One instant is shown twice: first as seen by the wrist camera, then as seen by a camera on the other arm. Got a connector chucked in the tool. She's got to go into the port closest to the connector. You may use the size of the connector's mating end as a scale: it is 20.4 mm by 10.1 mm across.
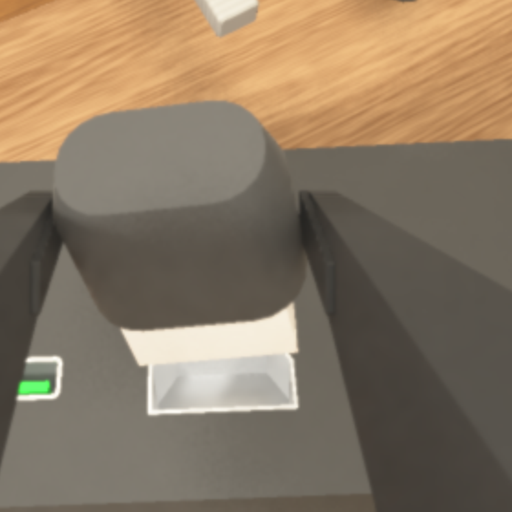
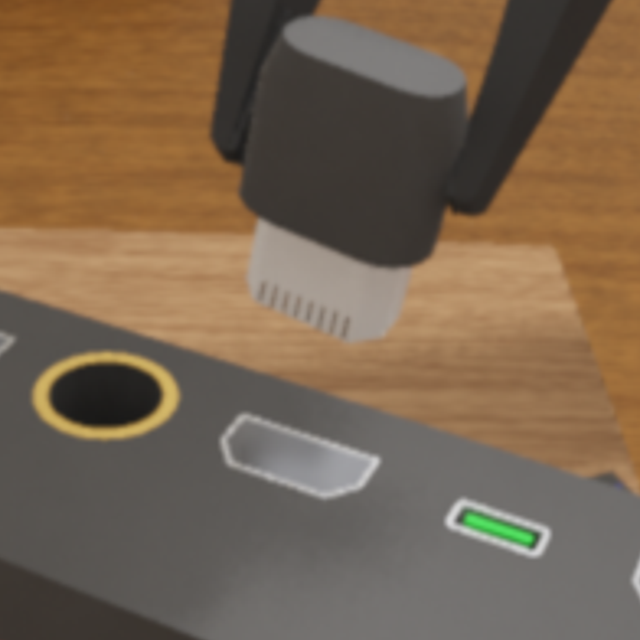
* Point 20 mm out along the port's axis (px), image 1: (216, 305)
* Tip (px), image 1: (217, 320)
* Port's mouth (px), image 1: (221, 370)
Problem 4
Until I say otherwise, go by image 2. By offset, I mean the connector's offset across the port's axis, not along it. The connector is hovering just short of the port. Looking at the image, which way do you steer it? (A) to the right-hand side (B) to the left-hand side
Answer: B
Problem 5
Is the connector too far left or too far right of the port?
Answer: right
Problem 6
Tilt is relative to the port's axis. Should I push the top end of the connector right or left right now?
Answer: Left
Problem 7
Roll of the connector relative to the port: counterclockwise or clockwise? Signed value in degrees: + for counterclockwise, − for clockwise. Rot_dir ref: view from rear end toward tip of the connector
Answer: -1
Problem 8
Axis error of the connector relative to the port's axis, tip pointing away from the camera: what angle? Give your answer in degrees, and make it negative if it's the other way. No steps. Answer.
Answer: 3
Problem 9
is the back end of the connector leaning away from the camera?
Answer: no
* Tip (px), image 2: (316, 305)
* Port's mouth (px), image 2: (293, 458)
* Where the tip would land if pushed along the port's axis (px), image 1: (222, 396)
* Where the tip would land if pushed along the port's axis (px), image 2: (304, 444)
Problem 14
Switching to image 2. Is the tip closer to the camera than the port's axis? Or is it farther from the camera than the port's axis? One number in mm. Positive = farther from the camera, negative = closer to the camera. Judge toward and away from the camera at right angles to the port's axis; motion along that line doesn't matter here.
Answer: 3
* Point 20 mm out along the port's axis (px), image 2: (303, 341)
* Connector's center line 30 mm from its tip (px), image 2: (361, 110)
